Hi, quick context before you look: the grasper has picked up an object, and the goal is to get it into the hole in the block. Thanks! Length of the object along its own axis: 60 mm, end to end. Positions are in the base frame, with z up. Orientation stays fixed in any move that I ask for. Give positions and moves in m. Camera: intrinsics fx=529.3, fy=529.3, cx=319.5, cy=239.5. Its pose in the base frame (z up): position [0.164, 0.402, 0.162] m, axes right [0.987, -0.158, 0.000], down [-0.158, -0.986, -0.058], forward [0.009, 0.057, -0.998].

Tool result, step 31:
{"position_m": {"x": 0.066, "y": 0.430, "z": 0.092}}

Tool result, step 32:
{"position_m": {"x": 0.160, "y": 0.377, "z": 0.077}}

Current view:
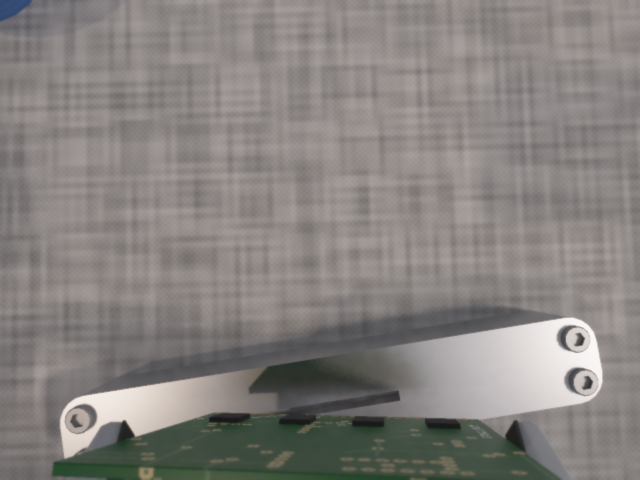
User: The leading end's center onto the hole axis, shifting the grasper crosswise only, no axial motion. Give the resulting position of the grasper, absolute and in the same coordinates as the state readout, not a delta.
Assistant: {"x": 0.146, "y": 0.376, "z": 0.077}
